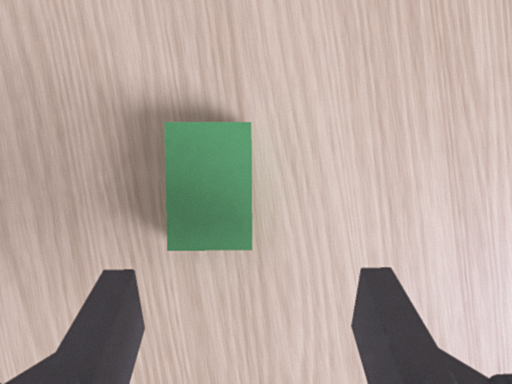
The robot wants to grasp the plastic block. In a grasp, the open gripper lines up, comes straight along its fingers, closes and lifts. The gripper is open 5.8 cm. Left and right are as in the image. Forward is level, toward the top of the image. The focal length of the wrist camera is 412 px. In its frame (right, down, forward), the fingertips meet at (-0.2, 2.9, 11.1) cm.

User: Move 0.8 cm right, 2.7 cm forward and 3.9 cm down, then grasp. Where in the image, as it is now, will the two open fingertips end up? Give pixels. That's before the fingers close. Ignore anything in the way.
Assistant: (189, 189) and (349, 188)

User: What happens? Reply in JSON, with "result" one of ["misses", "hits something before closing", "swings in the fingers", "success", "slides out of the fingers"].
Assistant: {"result": "hits something before closing"}

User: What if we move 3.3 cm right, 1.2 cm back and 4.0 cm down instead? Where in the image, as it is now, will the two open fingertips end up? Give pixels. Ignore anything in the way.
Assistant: (260, 295) and (417, 294)

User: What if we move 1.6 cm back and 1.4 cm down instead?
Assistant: (153, 338) and (342, 336)

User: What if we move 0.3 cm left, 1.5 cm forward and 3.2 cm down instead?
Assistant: (155, 227) and (323, 226)

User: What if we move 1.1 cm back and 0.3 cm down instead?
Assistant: (144, 337) and (351, 335)
